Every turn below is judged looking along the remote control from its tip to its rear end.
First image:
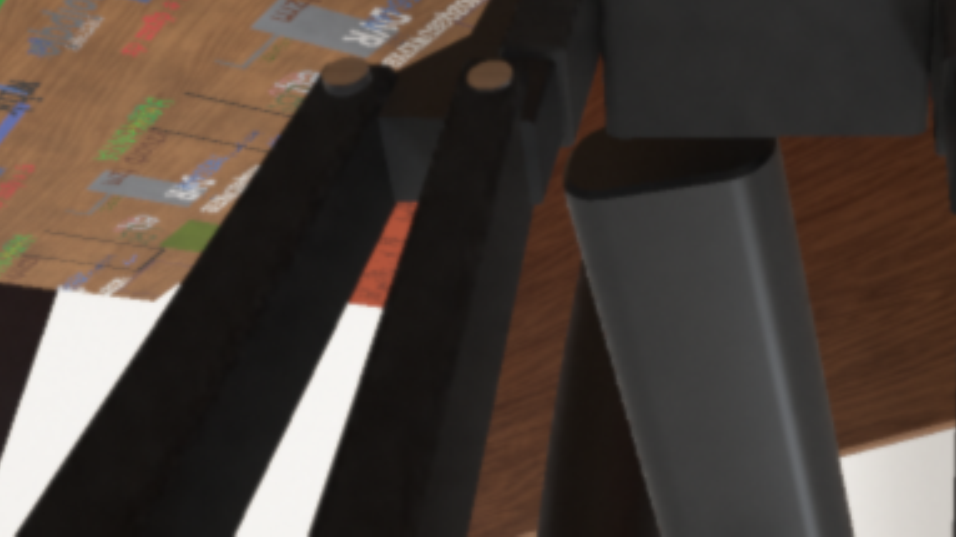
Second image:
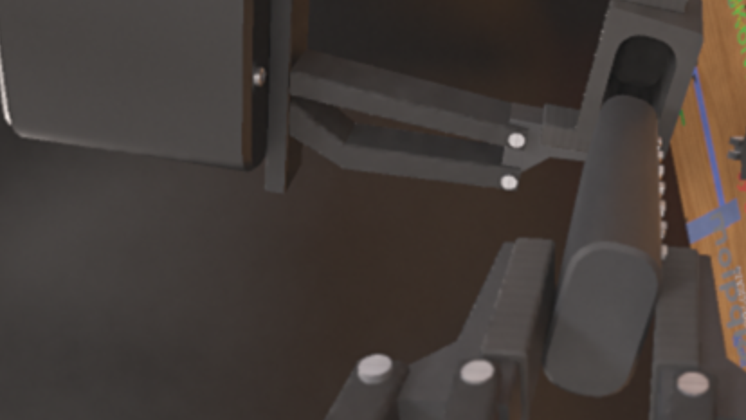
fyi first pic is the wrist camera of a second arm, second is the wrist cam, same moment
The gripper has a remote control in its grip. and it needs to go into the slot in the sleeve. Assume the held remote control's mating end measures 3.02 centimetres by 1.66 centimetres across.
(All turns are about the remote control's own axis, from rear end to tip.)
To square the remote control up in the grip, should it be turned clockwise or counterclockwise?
clockwise
